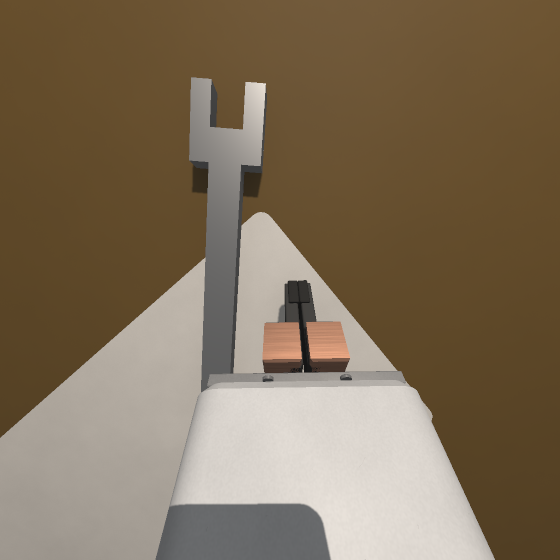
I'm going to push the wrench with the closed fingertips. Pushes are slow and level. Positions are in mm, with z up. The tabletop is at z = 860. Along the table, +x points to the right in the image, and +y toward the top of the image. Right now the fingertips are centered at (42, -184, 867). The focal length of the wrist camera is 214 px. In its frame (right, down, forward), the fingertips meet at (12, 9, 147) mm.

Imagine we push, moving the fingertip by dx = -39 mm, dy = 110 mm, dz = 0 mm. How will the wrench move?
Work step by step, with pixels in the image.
The push goes from (296, 293) to (236, 120).
In the image, it goes mostly up.
The center of mass is at (222, 264).
The push's line passes right of the center of mass.
Pushing up, right of the center of mass, turns it counterclockwise.
Answer: It slides, and turns counterclockwise by about 10° (seen from above).
